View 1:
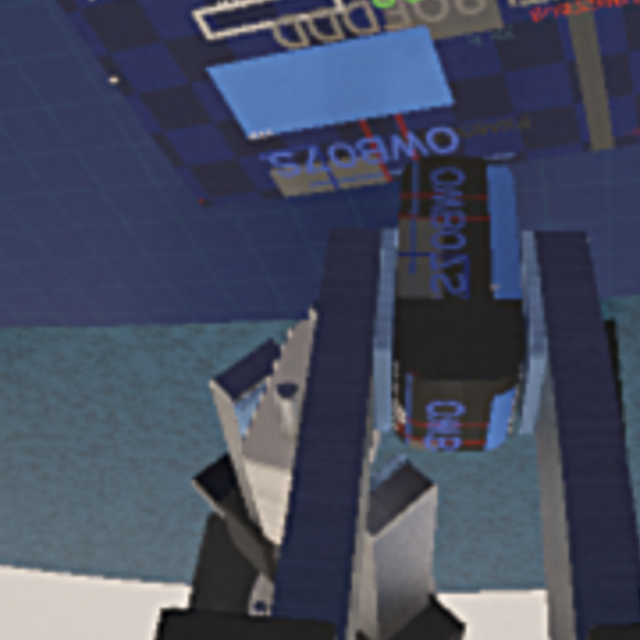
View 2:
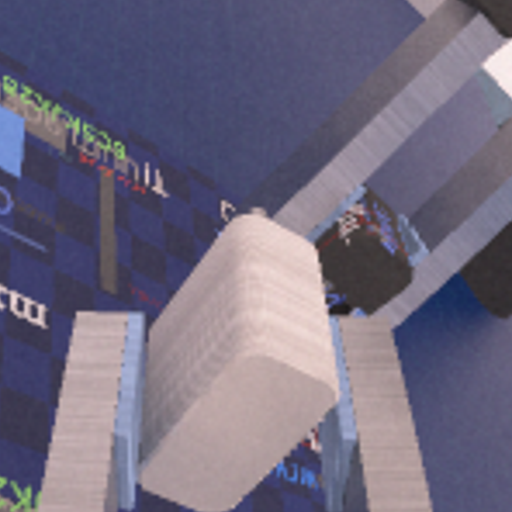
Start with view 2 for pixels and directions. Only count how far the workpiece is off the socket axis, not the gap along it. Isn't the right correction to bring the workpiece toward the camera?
No
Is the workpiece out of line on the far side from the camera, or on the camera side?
On the camera side, 26 mm.
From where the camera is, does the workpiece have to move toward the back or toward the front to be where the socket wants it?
back
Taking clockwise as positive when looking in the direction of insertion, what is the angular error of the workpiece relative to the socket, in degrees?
-13°
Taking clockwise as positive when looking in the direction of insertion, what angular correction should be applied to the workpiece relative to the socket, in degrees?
13°
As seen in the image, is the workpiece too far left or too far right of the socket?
Too far left
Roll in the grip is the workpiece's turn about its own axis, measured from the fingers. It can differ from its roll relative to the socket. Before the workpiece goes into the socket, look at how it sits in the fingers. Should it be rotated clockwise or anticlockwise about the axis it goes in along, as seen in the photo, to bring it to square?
It should be rotated anticlockwise.
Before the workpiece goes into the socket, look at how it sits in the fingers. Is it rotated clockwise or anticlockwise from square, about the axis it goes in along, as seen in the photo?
It's rotated clockwise from square.
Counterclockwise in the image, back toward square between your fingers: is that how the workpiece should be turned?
Yes
